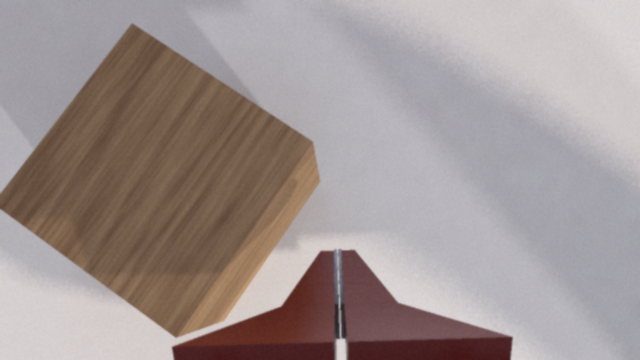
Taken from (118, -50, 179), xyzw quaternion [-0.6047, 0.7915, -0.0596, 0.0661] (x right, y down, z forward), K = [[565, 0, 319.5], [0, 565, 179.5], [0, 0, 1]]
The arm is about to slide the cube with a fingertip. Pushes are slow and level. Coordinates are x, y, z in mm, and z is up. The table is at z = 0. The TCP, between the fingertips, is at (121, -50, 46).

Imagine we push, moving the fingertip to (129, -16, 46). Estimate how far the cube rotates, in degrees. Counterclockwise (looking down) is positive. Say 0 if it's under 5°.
-20
